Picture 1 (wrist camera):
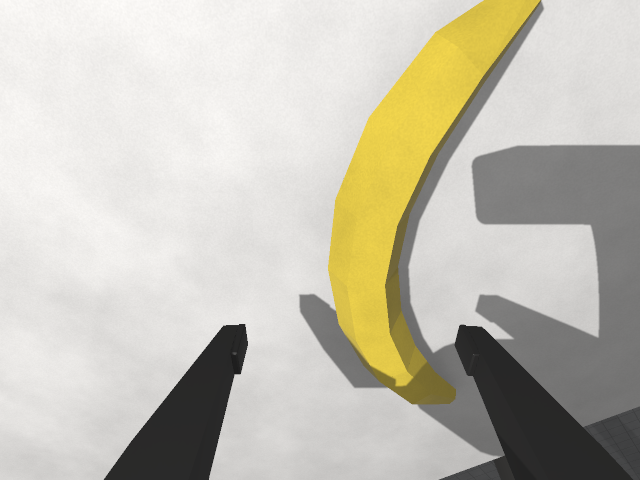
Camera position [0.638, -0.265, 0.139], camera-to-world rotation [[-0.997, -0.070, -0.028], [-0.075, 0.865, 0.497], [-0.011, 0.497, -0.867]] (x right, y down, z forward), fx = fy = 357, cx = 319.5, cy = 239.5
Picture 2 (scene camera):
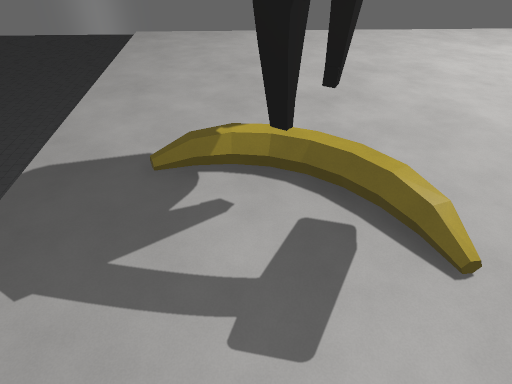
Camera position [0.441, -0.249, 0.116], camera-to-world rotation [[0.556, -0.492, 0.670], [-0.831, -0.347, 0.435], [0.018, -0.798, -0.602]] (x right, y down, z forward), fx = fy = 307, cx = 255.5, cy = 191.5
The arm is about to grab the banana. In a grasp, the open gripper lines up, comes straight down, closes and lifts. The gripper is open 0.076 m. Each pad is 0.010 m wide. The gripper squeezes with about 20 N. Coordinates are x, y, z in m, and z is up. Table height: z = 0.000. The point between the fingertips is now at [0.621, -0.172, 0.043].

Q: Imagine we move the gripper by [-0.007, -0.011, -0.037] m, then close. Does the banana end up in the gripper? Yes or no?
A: Yes

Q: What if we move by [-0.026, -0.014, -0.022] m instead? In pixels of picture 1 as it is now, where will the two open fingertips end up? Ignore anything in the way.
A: [321, 271] and [512, 271]

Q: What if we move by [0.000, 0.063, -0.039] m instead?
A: [263, 366] and [403, 366]

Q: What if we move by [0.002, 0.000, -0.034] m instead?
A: [257, 277] and [428, 278]

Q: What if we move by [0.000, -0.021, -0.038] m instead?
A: [262, 232] and [441, 232]
